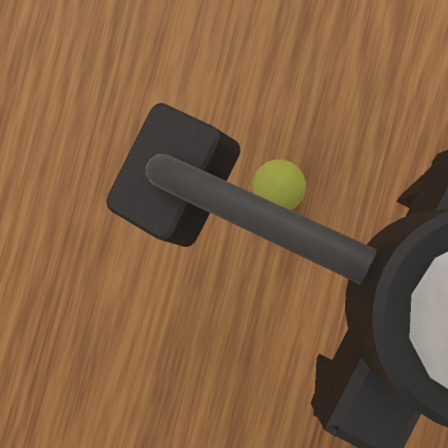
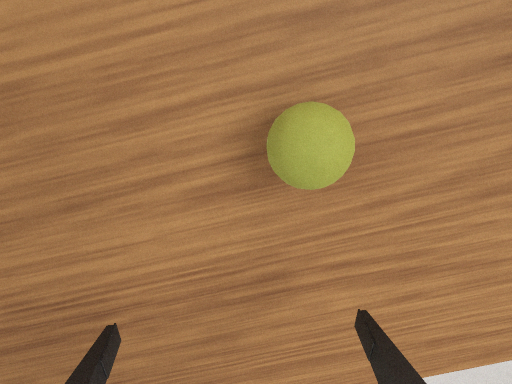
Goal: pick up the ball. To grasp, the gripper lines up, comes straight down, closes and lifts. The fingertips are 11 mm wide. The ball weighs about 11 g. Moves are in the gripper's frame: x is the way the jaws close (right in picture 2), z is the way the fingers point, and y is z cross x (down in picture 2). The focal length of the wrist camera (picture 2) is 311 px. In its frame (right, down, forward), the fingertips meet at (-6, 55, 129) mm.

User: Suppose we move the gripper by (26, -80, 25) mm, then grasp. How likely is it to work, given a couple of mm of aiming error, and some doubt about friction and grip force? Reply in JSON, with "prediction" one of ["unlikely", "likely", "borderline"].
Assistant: {"prediction": "borderline"}

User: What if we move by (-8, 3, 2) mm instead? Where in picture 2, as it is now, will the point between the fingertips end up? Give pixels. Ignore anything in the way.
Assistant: (220, 327)

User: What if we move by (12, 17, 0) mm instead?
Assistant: (267, 348)

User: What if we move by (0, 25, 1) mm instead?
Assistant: (241, 360)

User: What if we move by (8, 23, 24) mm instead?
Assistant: (256, 313)
